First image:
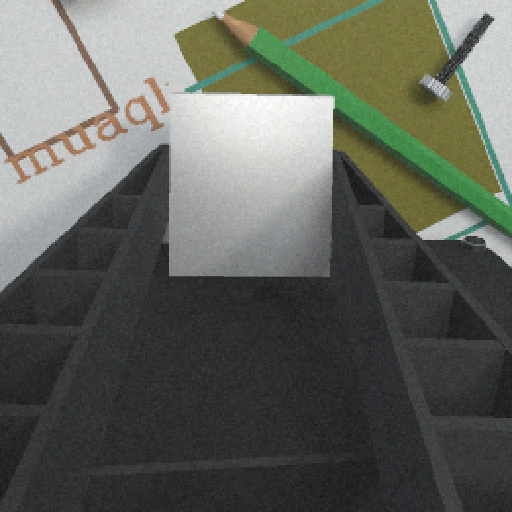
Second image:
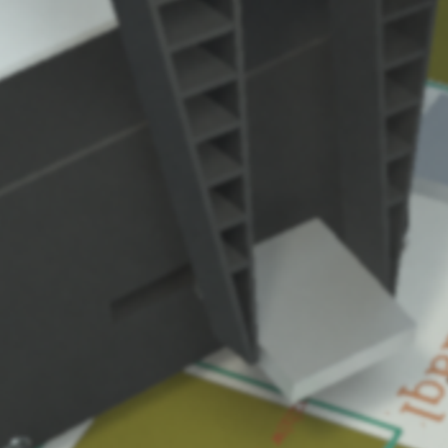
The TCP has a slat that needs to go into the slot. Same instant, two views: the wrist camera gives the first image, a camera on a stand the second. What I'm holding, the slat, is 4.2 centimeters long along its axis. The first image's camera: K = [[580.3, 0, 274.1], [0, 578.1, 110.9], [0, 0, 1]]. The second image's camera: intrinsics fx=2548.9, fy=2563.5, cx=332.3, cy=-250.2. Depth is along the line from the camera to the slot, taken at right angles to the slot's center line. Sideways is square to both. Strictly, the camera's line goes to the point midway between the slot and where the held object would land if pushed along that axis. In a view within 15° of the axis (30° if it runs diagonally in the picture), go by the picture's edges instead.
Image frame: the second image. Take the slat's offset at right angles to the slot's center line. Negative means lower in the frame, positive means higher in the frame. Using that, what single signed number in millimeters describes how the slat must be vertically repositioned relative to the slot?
-19 mm
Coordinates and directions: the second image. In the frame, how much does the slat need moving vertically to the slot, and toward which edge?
19 mm, toward the bottom edge
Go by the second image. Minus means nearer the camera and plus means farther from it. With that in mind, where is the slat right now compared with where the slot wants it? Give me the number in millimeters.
+8 mm
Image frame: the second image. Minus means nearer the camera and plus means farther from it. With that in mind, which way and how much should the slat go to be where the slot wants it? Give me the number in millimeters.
-8 mm
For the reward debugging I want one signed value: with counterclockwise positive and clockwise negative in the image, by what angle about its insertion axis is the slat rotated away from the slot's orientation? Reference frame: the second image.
-5°
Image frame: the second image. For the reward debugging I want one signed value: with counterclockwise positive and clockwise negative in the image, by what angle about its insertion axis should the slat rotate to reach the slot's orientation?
5°
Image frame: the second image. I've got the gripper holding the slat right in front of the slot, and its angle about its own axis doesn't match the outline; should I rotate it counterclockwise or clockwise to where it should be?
Rotate it 5° counterclockwise.
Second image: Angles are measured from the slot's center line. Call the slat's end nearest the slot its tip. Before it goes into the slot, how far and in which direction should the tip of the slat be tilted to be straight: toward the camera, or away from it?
7° away from the camera
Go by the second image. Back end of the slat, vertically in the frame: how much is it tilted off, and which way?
4°, down
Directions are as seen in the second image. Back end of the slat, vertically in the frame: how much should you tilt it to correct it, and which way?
4°, up
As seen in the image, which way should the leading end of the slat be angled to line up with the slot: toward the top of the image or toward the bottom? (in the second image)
bottom
